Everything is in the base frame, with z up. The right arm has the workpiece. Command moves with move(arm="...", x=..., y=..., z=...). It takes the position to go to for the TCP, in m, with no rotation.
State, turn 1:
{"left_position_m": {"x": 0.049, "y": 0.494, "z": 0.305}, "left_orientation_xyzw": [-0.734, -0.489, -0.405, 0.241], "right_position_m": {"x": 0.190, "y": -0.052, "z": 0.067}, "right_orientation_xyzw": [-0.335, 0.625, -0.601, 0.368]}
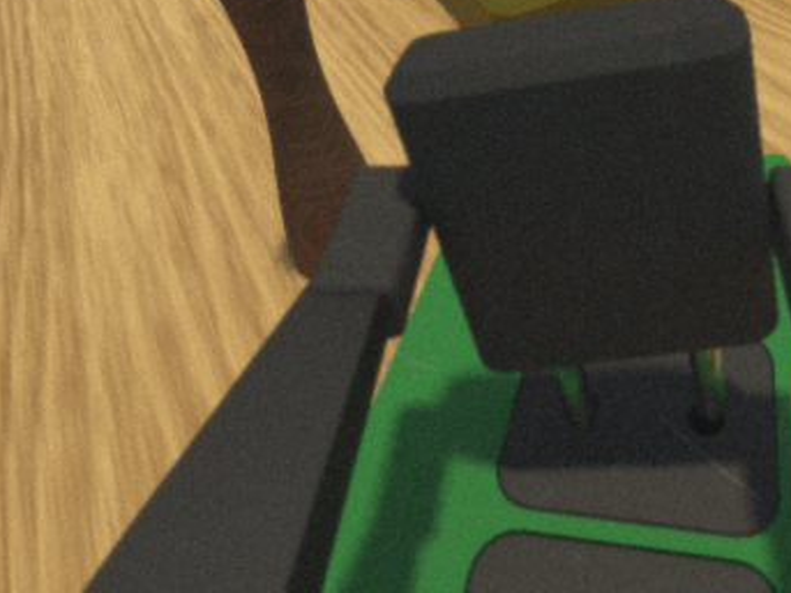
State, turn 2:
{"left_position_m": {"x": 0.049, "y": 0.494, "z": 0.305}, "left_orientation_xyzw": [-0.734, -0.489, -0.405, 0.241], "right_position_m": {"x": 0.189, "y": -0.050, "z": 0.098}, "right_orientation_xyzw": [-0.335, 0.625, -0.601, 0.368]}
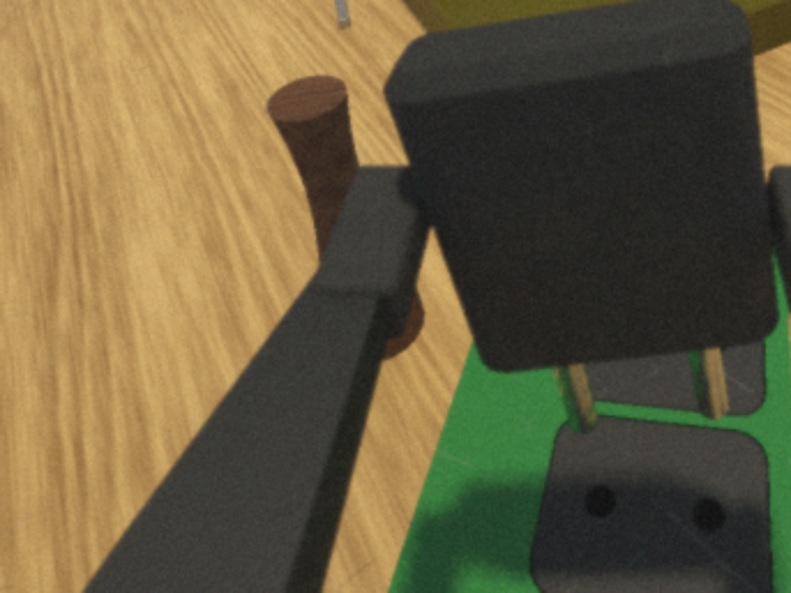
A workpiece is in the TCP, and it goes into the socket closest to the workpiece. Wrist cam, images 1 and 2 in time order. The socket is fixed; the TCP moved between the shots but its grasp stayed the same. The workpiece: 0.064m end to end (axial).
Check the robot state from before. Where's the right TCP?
{"x": 0.189, "y": -0.050, "z": 0.098}
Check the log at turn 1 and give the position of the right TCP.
{"x": 0.190, "y": -0.052, "z": 0.067}
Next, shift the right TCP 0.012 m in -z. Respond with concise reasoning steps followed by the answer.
Now at {"x": 0.189, "y": -0.050, "z": 0.098}
Move by {"x": 0.000, "y": 0.000, "z": -0.012}
x: 0.189 + 0.000 = 0.189
y: -0.050 + 0.000 = -0.050
z: 0.098 - 0.012 = 0.086
Answer: move(arm="right", x=0.189, y=-0.050, z=0.086)
